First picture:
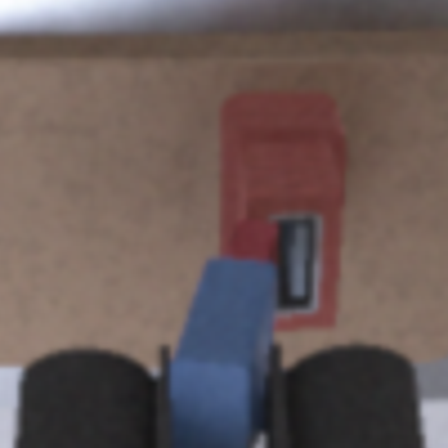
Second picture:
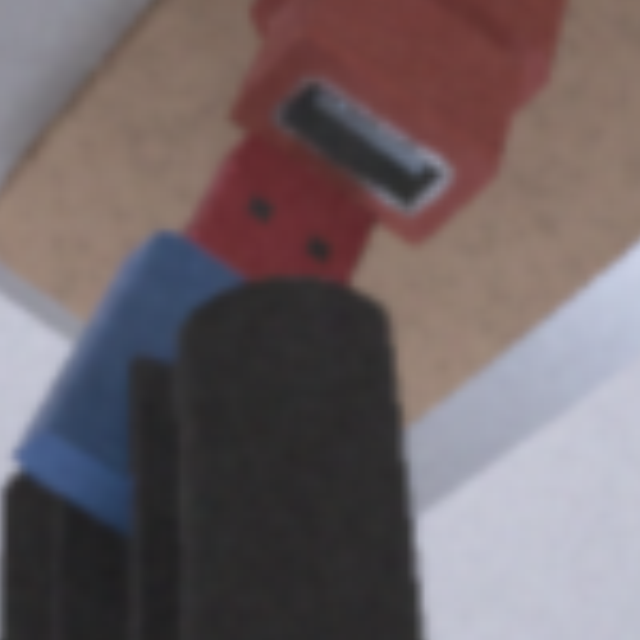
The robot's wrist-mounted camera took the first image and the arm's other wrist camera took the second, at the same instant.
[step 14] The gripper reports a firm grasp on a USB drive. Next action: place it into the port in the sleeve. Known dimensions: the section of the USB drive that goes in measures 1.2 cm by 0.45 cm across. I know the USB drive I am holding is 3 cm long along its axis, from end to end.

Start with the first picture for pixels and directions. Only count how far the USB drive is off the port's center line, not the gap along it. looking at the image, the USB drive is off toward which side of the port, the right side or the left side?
the left side
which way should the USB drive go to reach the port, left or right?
right
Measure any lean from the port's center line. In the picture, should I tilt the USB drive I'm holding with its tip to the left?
Yes
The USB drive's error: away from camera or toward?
Toward the camera.
